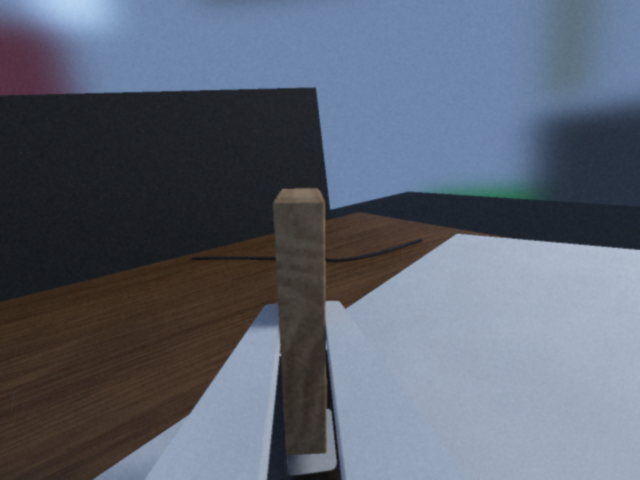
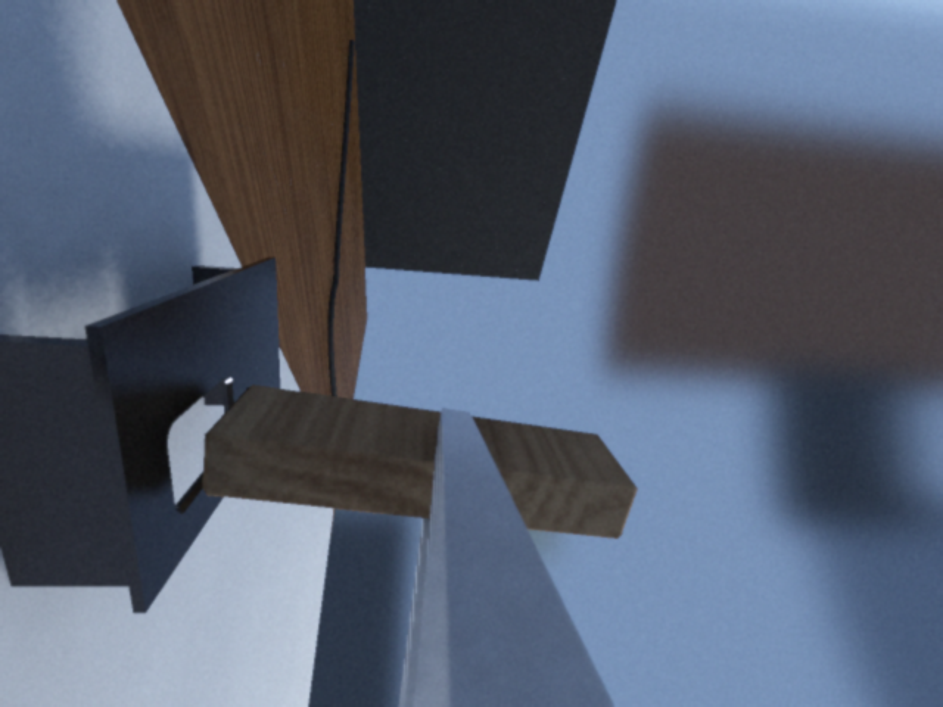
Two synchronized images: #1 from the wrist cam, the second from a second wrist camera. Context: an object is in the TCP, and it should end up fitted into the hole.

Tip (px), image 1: (306, 427)
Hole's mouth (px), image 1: (310, 435)
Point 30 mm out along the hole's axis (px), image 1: (299, 365)
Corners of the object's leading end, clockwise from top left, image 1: (291, 405), (320, 404), (324, 453), (288, 455)
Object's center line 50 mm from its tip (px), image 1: (302, 302)
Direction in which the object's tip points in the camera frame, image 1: [0.01, 0.96, 0.27]
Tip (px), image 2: (226, 434)
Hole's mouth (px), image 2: (207, 438)
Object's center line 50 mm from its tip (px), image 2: (464, 464)
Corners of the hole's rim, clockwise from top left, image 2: (169, 432), (230, 376), (235, 442), (179, 513)
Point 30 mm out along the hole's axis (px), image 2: (356, 443)
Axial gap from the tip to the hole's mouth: 3.7 mm
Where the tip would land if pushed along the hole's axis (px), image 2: (206, 433)
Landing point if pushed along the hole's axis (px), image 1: (307, 435)
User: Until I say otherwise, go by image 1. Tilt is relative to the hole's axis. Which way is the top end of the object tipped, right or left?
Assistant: It's tipped right.
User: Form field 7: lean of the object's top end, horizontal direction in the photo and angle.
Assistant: Right, 6°
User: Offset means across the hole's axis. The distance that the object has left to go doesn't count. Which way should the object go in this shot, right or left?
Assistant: It should go right.
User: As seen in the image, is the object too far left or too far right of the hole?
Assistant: Too far left
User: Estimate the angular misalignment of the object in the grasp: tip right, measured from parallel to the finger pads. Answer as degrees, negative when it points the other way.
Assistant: -1
